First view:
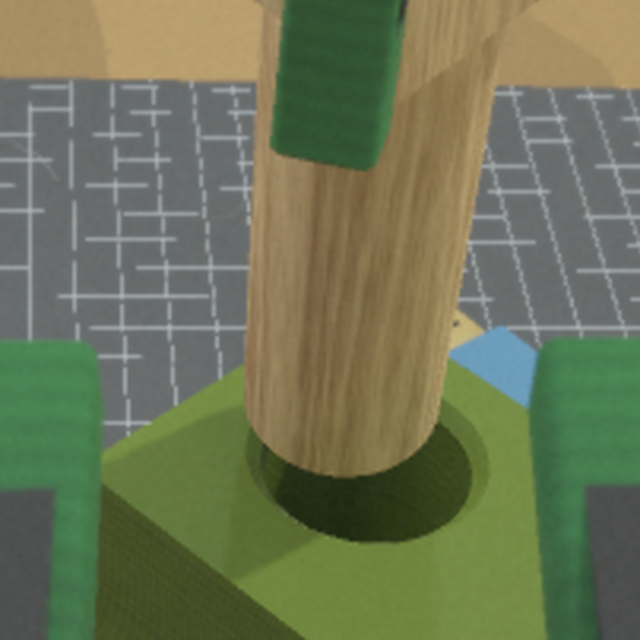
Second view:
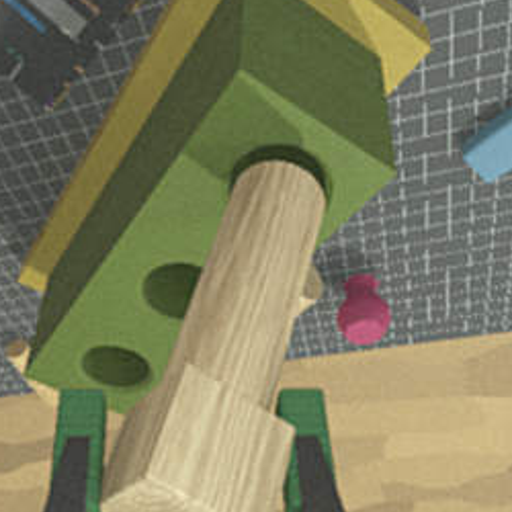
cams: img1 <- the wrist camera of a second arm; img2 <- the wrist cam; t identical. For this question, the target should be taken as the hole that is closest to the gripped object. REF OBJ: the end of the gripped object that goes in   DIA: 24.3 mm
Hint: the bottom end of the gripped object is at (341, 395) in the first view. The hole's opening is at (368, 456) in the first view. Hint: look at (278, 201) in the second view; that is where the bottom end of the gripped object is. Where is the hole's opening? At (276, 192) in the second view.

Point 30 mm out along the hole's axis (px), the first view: (395, 269)
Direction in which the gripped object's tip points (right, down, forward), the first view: [-0.05, 0.56, 0.83]
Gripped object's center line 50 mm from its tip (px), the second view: (231, 346)
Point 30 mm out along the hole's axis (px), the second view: (275, 271)
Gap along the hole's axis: 9.1 mm
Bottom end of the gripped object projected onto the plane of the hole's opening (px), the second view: (278, 179)
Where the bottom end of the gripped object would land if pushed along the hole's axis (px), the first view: (334, 448)
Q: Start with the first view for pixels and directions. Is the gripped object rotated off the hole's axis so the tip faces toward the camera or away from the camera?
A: Away
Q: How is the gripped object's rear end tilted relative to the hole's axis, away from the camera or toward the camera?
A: Toward
